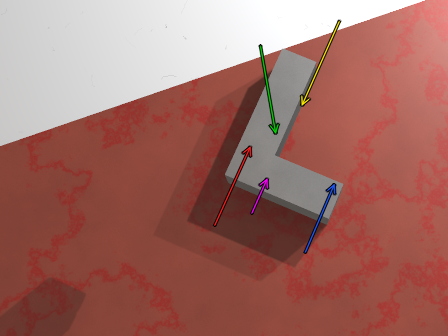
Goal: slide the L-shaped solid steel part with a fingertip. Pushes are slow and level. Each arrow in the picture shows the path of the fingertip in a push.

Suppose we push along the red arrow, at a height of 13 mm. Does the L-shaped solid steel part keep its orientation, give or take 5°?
No
